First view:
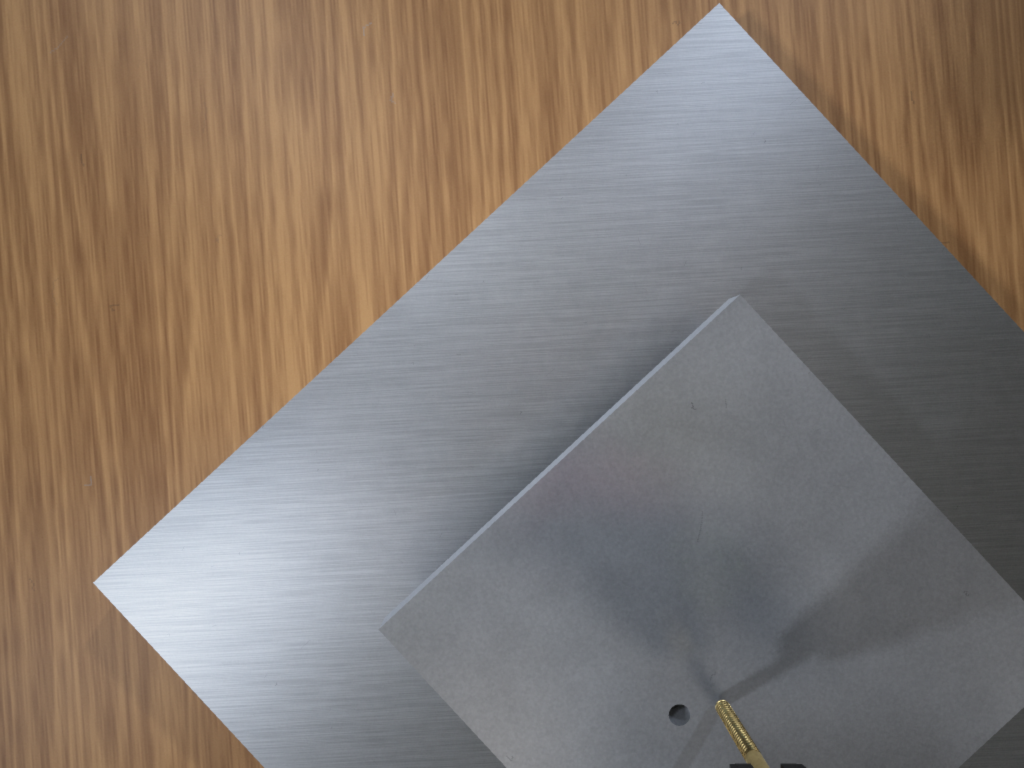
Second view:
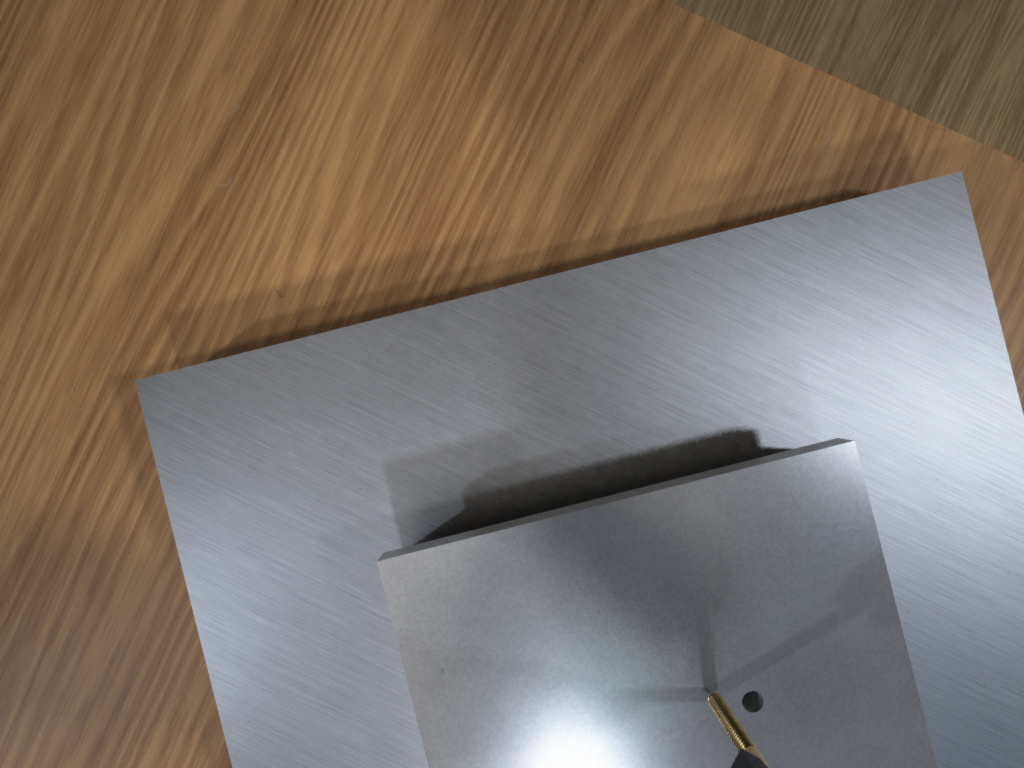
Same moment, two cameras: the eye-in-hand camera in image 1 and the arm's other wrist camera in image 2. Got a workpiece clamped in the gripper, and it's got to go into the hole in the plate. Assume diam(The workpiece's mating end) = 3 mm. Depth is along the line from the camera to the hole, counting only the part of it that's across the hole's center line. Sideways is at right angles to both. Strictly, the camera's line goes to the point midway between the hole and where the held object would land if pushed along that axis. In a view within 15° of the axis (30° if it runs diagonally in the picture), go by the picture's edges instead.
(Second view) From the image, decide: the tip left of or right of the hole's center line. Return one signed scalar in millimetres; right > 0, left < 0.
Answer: -6
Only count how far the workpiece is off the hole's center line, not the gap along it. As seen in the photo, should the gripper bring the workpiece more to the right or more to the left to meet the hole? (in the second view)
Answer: It should bring it more to the right.
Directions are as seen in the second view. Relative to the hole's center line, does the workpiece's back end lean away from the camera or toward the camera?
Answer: Away
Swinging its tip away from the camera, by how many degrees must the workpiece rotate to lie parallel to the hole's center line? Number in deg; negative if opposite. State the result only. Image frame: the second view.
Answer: 3
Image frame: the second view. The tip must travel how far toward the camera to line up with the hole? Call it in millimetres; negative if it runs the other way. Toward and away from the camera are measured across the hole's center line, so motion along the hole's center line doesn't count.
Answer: -6
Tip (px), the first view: (722, 706)
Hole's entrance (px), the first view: (679, 715)
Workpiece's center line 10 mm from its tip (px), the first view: (749, 750)
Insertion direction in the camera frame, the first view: [0.00, 0.00, 1.00]
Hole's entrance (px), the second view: (752, 701)
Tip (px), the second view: (714, 698)
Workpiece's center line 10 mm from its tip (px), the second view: (744, 745)
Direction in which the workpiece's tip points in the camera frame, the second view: [-0.03, -0.05, 1.00]
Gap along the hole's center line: 1 mm
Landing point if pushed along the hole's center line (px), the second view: (711, 694)
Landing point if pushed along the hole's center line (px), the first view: (719, 702)
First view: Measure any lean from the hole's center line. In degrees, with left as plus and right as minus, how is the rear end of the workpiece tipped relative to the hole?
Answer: +2°
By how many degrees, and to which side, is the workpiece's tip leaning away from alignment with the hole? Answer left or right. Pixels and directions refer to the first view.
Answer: 2 degrees, right
